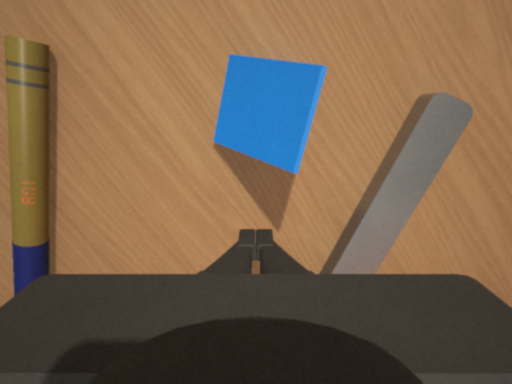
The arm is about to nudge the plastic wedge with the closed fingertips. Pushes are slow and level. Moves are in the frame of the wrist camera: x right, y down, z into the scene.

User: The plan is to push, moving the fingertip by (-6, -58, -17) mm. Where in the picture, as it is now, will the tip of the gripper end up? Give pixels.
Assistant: (242, 117)

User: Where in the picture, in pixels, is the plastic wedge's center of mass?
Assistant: (272, 112)

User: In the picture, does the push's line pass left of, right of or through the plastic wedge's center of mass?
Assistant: Left of it

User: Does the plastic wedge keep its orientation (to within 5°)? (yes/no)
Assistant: no

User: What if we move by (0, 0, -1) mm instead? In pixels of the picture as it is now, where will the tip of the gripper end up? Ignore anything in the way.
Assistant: (255, 236)

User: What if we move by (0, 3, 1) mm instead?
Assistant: (255, 241)
